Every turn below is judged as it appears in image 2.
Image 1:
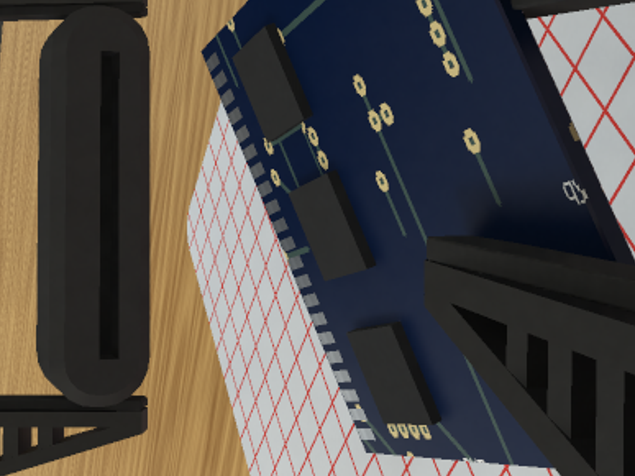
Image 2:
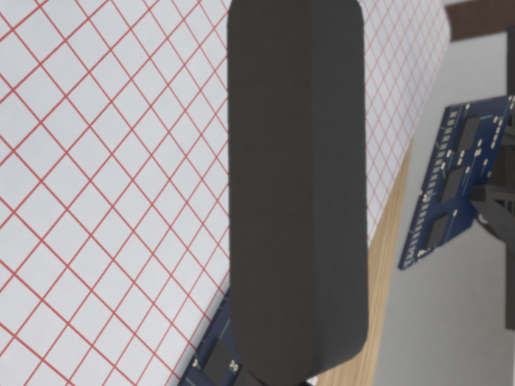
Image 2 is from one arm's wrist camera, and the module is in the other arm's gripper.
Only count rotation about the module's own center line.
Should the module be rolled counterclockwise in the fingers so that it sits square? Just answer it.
yes

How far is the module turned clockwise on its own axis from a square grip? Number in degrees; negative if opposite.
20
